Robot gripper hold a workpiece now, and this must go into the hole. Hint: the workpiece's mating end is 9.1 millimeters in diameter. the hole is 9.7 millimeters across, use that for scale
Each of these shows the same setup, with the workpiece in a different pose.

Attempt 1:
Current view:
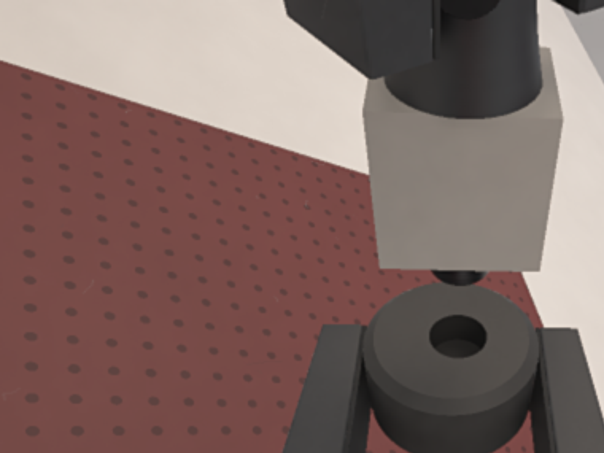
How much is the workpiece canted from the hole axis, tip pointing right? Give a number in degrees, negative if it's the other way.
0.0

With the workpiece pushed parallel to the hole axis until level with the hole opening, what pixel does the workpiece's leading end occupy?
[458, 335]

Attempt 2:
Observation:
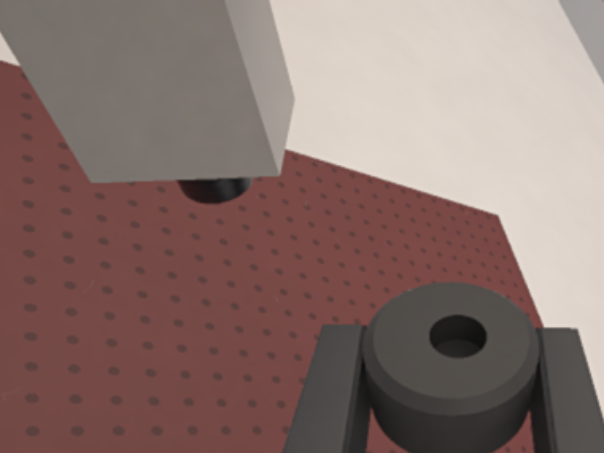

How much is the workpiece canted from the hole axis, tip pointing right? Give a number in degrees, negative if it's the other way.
3.3

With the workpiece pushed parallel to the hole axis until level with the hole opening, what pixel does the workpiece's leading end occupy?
[266, 327]

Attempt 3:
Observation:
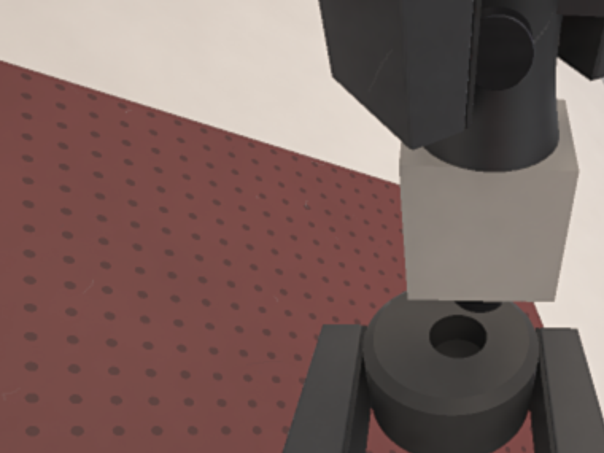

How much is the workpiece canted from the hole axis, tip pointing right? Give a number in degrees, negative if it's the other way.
0.0

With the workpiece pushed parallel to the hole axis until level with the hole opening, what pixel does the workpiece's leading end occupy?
[477, 327]

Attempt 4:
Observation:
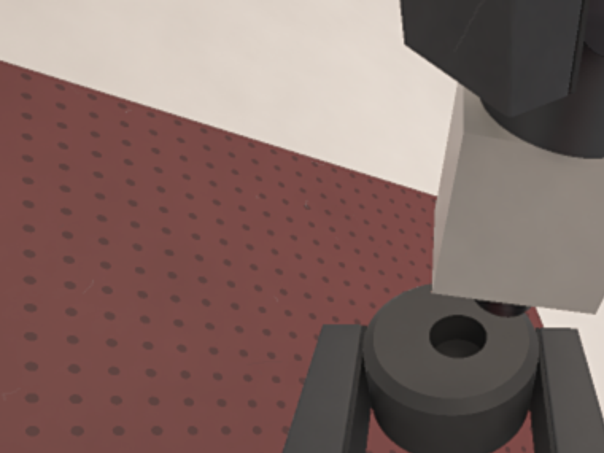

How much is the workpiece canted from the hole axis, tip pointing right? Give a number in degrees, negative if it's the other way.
-9.0

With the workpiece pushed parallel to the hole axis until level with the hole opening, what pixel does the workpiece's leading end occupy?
[494, 368]

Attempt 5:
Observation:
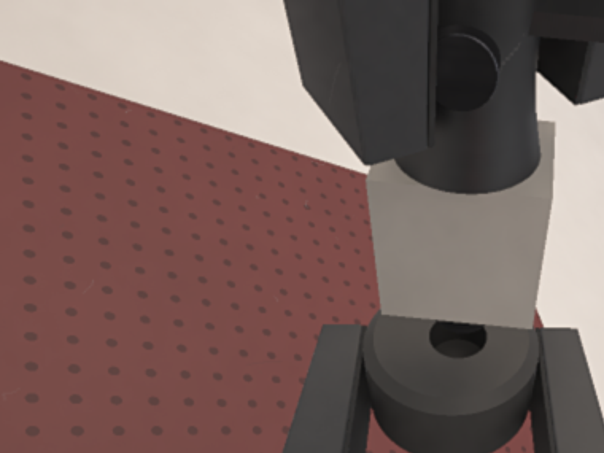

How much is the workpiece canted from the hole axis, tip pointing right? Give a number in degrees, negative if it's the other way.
0.0

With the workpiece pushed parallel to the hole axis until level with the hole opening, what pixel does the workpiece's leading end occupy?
[461, 346]

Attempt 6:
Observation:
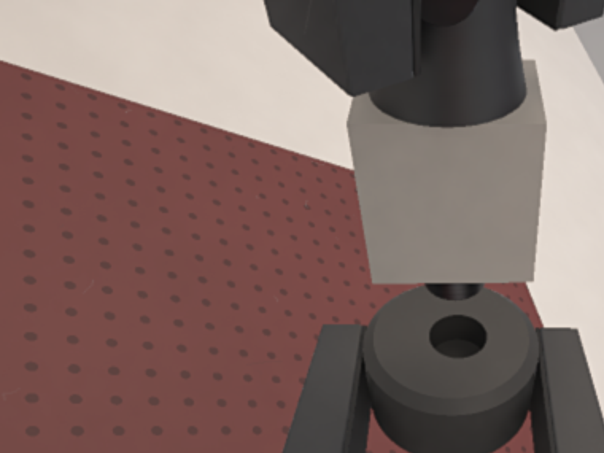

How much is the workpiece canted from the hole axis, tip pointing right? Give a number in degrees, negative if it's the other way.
2.2

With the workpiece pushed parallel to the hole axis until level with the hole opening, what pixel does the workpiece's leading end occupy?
[454, 345]

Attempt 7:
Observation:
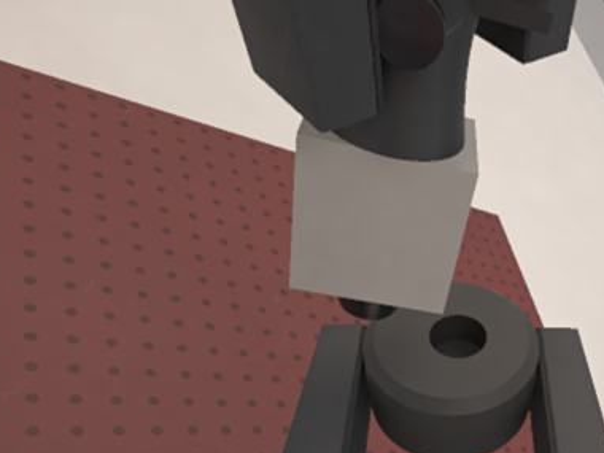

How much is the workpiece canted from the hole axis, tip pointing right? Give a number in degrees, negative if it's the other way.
-12.3

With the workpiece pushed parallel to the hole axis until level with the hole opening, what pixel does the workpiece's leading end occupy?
[372, 338]

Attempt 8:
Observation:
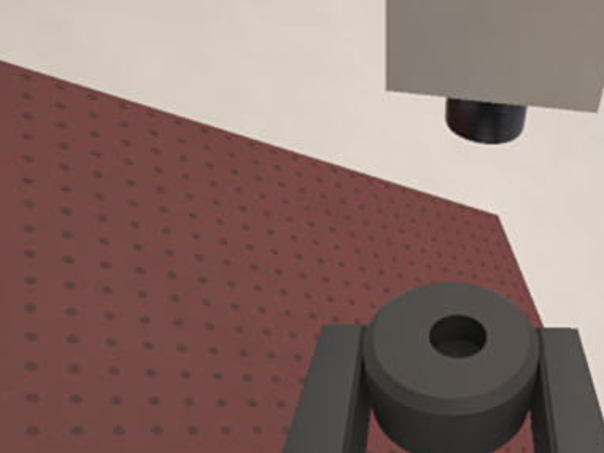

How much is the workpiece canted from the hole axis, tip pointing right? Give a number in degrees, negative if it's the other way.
-3.7

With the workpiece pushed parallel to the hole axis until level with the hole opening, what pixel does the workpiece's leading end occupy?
[472, 349]
